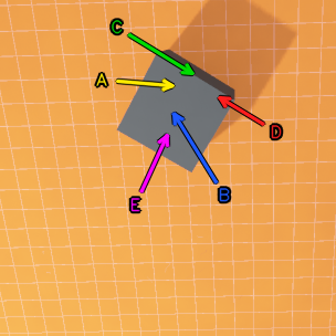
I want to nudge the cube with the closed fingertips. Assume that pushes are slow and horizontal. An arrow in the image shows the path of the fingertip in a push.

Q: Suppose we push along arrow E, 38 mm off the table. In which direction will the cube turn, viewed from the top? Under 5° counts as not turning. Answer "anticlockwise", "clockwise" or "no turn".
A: no turn
